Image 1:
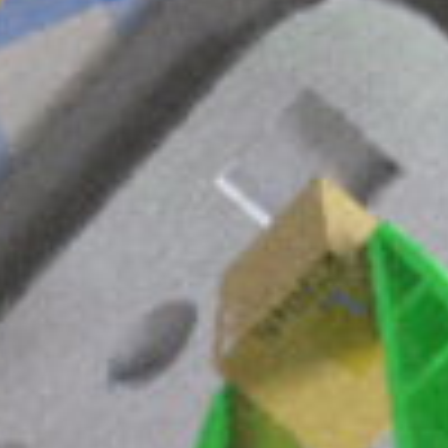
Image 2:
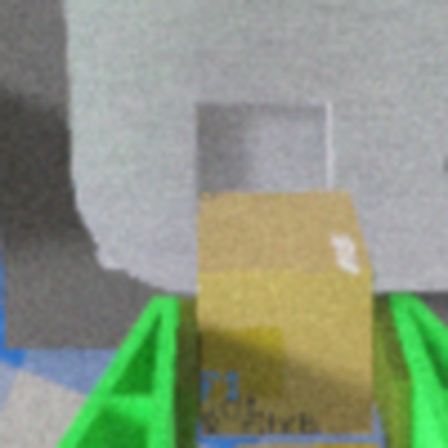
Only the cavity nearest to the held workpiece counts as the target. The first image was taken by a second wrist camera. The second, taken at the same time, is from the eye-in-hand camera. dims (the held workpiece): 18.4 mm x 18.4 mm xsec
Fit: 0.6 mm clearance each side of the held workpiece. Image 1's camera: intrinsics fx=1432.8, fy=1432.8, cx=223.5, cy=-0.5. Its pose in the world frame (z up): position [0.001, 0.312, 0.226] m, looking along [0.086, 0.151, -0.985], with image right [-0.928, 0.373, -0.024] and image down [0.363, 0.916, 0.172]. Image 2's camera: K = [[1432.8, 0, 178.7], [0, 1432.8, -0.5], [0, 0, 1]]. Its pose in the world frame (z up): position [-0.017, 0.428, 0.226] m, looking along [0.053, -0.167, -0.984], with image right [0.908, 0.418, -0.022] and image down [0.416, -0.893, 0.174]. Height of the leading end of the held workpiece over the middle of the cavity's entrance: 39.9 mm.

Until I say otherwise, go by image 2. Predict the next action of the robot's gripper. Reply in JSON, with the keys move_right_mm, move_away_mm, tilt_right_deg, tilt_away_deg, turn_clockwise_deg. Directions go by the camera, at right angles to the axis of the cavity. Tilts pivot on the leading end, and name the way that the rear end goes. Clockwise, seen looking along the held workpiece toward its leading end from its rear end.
{"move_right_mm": 0.0, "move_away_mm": 0.0, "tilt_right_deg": 0, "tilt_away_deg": 0, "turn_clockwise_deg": 0}
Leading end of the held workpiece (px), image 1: (323, 271)
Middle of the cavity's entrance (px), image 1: (311, 176)
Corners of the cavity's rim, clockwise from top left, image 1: (307, 87), (403, 172), (315, 263), (220, 180)
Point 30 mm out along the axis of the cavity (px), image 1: (320, 243)
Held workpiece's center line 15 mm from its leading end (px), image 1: (329, 318)
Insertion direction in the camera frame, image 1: [0.02, -0.17, 0.98]
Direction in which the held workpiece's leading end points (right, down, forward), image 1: [0.03, -0.17, 0.98]
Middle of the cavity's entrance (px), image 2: (263, 169)
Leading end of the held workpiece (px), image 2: (274, 262)
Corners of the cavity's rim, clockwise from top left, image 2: (197, 107), (328, 105), (329, 230), (200, 232)
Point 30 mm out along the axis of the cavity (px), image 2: (271, 236)
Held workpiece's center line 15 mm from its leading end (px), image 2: (280, 309)
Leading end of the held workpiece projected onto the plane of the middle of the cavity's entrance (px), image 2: (263, 169)
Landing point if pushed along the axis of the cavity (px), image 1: (312, 176)
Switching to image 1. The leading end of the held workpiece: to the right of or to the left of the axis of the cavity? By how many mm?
0.1 mm right
